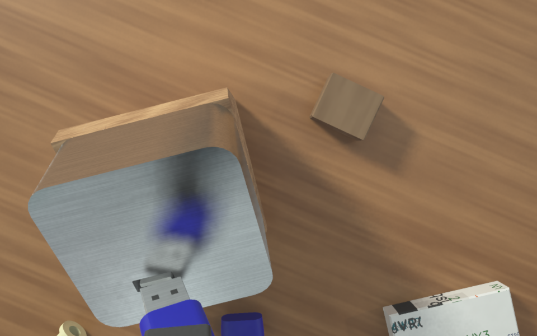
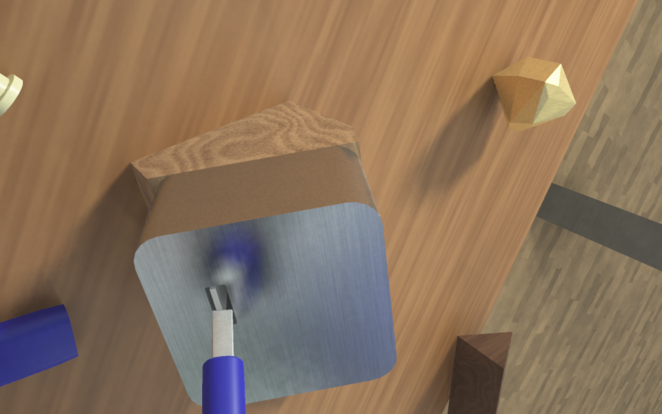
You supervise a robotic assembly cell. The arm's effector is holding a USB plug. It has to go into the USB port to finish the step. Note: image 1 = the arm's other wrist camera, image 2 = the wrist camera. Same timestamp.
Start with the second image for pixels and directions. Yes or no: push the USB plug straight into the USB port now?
No. Tilt the USB plug's tail end 5 deg left and 17 deg towards the camera, pivoting on its tip. Turn it 12 deg counterclockwise, as seen from its tail end. Move the USB plug 0.7 mm left and 2.3 mm towards the camera. Then slide it straight in.
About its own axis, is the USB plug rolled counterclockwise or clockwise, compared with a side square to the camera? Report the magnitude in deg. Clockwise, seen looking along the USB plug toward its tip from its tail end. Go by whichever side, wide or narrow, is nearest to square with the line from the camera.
counterclockwise, 1 deg
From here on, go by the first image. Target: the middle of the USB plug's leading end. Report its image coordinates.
(161, 287)
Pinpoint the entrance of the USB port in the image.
(154, 281)
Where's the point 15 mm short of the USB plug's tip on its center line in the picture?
(173, 323)
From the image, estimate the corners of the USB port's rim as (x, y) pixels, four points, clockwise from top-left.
(131, 281), (171, 271), (177, 282), (137, 292)
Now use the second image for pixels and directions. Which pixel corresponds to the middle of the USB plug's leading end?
(223, 322)
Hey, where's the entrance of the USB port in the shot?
(221, 306)
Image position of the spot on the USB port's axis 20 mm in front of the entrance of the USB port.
(215, 373)
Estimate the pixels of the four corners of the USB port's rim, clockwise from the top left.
(204, 288), (225, 284), (237, 323), (217, 327)
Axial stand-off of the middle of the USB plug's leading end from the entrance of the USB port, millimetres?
3.0 mm
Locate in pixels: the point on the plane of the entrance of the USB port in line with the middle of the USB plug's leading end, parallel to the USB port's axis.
(223, 313)
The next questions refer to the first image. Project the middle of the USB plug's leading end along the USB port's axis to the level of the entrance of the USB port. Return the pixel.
(162, 280)
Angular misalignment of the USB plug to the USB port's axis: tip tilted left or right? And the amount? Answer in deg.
left, 16 deg
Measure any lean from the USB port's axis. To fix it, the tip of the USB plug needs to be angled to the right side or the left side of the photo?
It needs to be angled to the right side.
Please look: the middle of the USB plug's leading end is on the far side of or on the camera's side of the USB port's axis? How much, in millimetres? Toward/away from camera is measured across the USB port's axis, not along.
camera's side, 1.0 mm
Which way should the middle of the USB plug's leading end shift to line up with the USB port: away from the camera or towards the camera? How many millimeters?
away, 1.0 mm
